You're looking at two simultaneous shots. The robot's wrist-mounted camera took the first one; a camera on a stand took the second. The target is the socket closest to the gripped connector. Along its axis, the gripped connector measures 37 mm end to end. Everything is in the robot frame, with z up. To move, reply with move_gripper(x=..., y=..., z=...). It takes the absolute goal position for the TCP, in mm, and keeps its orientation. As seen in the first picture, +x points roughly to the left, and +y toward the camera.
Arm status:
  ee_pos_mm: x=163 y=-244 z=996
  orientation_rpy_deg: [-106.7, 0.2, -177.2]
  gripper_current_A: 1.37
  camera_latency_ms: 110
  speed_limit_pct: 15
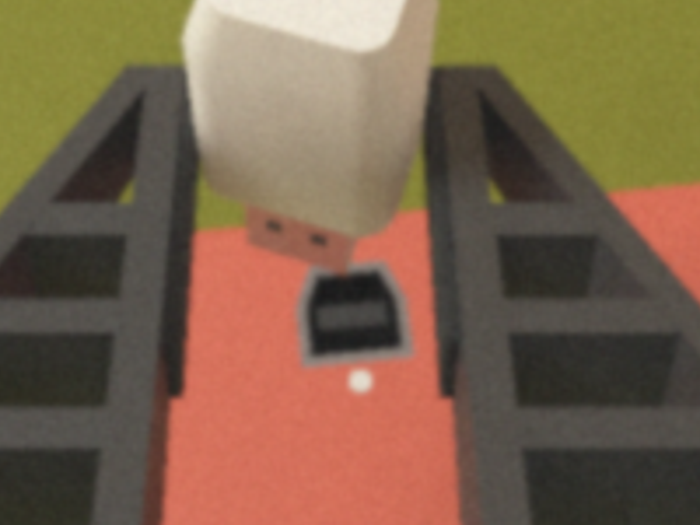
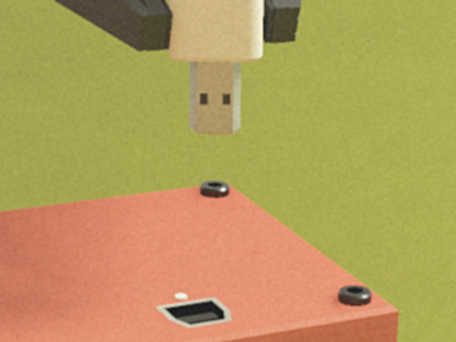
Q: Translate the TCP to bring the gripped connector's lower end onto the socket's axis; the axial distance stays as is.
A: move_gripper(x=159, y=-248, z=996)

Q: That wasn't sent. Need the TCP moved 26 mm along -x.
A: move_gripper(x=137, y=-244, z=996)
